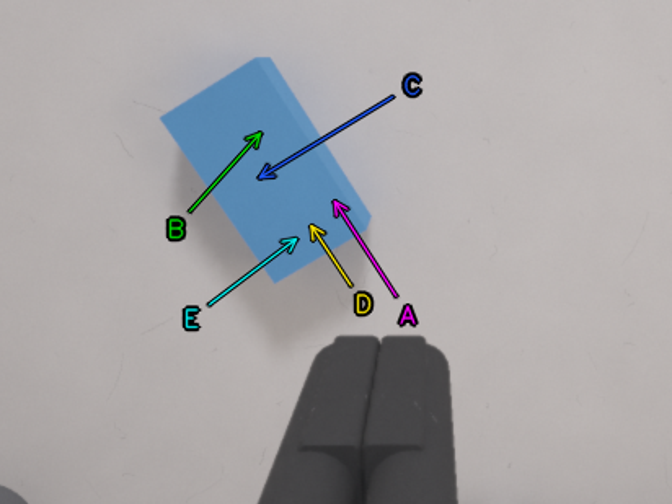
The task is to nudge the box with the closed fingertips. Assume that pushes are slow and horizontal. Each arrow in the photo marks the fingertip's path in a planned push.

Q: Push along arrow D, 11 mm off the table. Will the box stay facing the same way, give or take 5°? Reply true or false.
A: true
